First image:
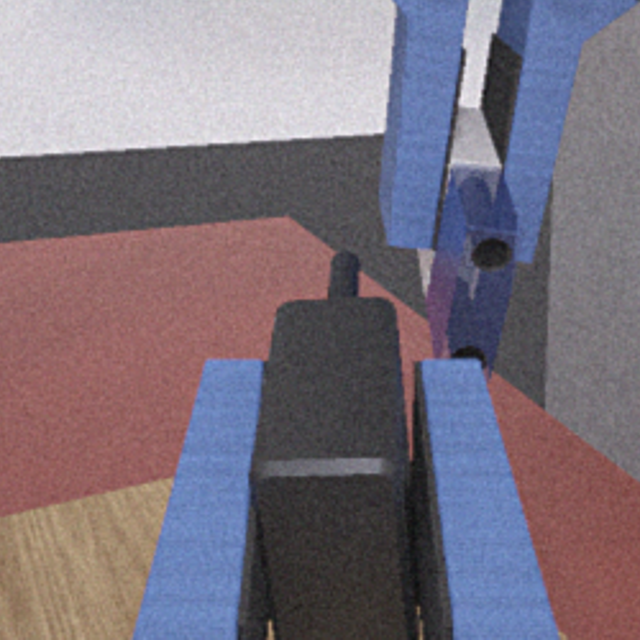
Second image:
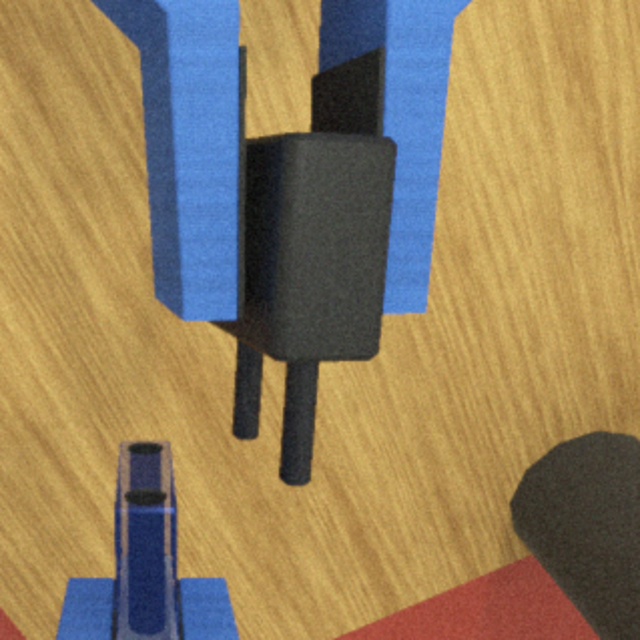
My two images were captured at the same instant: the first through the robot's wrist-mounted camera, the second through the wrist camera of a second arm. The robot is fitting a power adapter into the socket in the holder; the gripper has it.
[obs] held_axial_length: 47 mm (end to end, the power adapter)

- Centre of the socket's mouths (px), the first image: (479, 309)
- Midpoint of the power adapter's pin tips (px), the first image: (351, 317)
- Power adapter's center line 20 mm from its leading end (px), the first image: (347, 413)
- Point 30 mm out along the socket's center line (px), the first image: (515, 466)
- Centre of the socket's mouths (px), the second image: (145, 470)
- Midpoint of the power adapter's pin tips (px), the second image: (267, 457)
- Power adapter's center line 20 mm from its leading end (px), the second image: (276, 328)
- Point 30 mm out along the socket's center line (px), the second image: (143, 267)
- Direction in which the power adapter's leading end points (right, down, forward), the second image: [-0.03, 0.99, 0.16]
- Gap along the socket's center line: 0 mm
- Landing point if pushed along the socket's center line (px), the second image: (267, 460)
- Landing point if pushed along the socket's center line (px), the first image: (351, 315)

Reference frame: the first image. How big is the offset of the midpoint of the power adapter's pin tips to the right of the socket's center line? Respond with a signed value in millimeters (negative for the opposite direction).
-19

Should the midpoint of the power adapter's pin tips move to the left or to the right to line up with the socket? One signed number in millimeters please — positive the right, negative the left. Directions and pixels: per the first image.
19

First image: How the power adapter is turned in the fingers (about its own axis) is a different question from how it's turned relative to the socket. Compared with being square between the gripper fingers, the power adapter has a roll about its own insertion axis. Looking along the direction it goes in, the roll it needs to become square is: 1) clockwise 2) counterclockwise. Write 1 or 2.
1

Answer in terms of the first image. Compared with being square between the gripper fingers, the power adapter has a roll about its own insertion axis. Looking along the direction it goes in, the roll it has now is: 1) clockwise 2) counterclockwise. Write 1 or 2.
2

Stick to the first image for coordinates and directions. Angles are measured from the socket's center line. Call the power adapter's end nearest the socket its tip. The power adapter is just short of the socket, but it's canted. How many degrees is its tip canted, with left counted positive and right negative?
-2.5°

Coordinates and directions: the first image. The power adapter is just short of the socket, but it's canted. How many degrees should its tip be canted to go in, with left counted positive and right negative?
+2.5°

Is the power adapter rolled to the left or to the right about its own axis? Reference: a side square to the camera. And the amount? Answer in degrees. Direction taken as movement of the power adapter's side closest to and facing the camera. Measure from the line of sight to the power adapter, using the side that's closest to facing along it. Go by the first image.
7.5° left

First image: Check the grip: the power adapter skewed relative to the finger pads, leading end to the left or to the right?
Right

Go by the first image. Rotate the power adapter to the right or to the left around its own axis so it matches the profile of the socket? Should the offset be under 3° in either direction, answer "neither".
Right

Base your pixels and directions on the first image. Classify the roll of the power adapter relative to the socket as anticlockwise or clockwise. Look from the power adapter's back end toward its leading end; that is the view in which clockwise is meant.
Anticlockwise
